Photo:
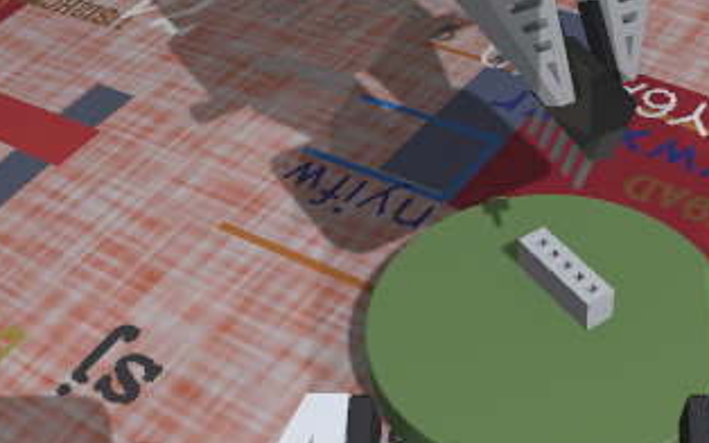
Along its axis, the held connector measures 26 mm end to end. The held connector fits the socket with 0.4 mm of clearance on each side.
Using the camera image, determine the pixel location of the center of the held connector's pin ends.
[553, 159]
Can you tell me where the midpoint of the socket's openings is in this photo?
[565, 264]
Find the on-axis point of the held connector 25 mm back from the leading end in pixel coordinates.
[593, 73]
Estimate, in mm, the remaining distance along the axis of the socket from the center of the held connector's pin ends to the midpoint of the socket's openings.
27.6 mm
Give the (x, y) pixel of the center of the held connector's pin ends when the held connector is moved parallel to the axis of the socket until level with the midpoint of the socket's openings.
[551, 244]
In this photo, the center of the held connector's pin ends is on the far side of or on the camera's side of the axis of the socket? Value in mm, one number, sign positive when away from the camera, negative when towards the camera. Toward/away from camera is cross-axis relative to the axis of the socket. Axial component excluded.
7.2
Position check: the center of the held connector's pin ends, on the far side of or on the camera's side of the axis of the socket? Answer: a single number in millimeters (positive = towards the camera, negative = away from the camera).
-7.2
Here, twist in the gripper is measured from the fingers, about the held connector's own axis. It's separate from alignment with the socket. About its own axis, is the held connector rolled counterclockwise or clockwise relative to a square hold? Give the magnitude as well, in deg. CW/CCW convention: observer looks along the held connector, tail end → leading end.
Clockwise, 1°
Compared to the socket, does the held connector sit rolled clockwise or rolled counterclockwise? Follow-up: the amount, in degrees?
Clockwise, 5°
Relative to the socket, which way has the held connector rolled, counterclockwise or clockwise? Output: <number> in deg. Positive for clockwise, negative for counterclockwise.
5
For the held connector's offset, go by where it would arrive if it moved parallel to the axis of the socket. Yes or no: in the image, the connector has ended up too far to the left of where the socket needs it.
Yes
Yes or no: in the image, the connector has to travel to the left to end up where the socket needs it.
No
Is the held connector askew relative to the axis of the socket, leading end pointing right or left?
Left
